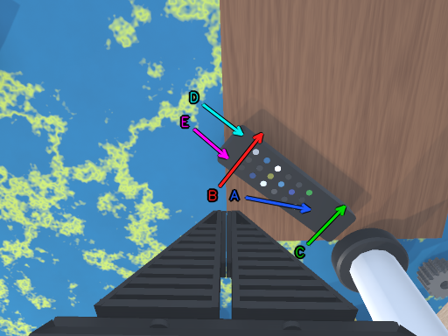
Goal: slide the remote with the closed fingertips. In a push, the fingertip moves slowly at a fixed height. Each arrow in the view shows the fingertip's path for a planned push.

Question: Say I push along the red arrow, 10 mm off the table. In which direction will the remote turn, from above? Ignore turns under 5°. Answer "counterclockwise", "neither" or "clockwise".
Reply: clockwise
